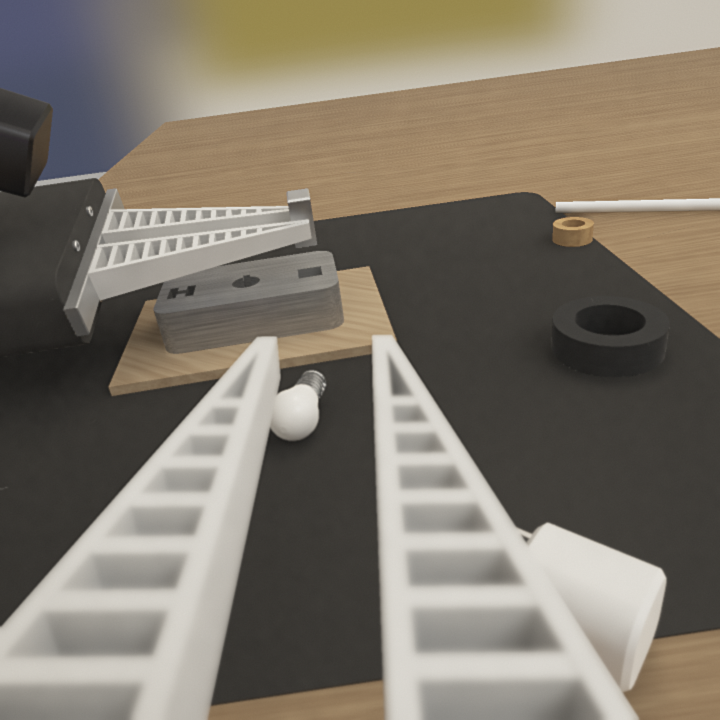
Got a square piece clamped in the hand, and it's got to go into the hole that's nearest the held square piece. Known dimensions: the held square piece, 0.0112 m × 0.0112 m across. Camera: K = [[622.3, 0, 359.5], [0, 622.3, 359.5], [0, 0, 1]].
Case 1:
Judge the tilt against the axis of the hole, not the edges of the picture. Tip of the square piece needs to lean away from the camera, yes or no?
No
